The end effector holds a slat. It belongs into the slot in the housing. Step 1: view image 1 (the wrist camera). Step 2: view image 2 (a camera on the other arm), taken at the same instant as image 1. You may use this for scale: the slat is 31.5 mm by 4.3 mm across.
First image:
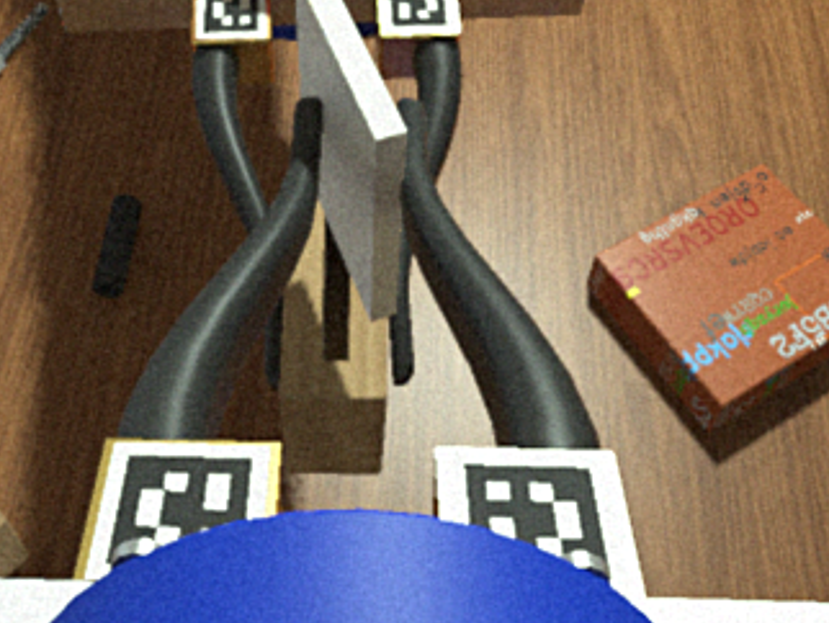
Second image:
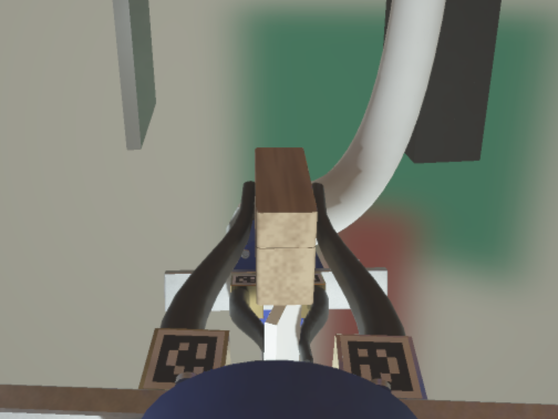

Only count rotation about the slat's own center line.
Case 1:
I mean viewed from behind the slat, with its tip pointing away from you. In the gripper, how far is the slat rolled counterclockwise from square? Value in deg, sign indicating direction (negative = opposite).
22
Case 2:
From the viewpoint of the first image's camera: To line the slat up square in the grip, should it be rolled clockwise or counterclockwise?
clockwise
